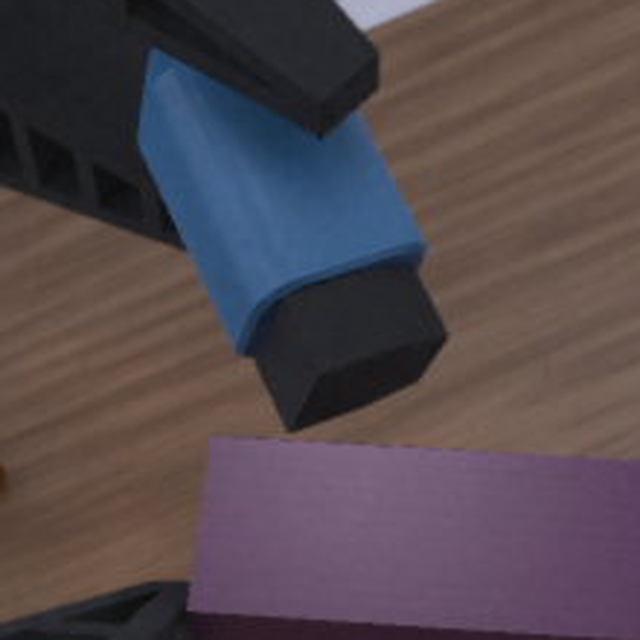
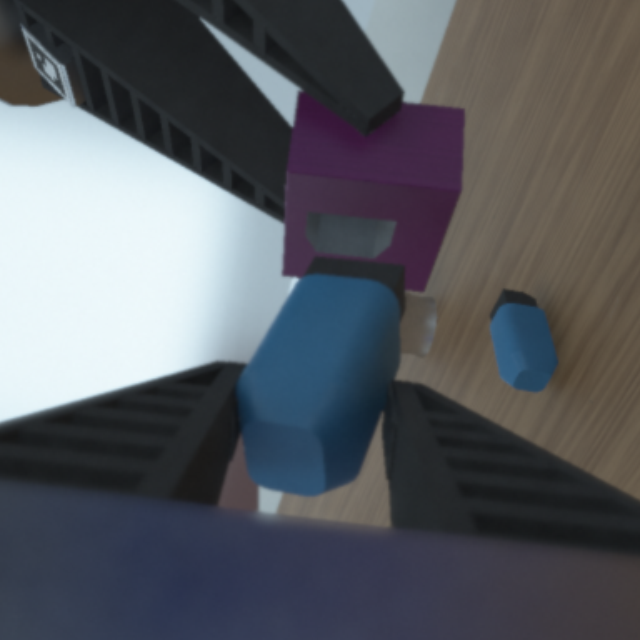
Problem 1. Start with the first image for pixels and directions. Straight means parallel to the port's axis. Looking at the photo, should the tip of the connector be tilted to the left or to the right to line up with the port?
To the left.
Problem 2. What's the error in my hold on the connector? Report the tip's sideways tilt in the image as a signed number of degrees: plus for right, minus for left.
29.3°
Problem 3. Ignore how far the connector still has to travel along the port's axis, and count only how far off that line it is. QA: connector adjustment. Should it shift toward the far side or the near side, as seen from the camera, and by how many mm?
Near side, 3.0 mm
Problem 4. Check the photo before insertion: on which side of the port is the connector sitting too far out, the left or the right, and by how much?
The left, 7.0 mm
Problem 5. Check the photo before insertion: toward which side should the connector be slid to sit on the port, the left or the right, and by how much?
The right, 7.0 mm
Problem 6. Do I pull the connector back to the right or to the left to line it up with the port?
right
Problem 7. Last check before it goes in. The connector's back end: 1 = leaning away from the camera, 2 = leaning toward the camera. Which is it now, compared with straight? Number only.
2
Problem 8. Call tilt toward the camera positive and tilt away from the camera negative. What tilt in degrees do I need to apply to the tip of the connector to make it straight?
+14.8°
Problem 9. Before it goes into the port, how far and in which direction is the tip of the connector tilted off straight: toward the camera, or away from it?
14.8° away from the camera
